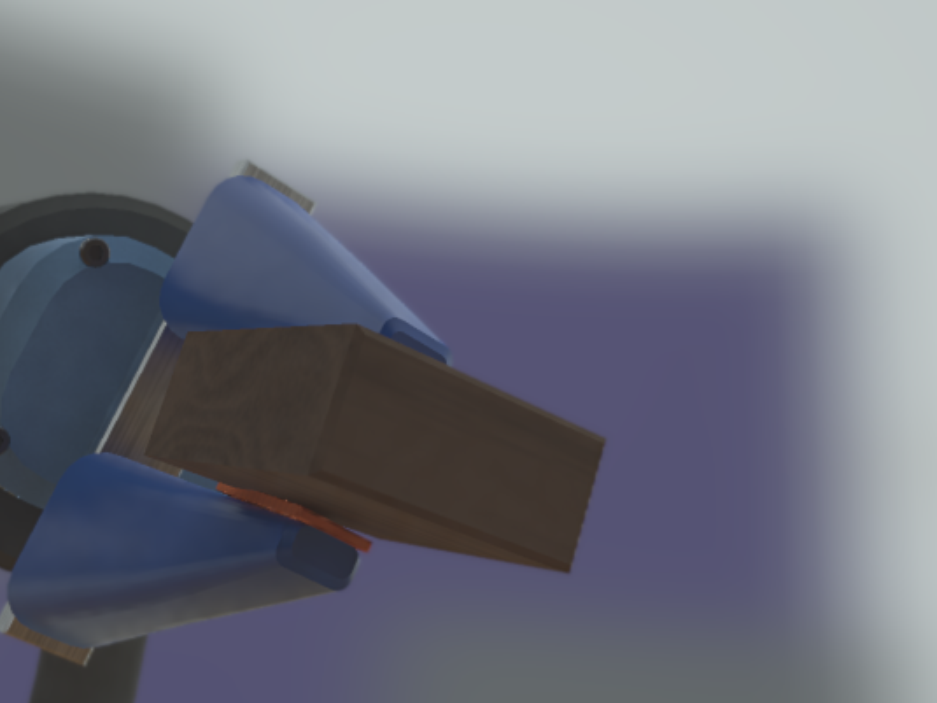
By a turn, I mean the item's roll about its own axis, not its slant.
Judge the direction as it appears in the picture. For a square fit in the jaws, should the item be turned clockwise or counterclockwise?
clockwise

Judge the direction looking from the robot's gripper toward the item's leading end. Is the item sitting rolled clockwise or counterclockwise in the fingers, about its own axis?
clockwise
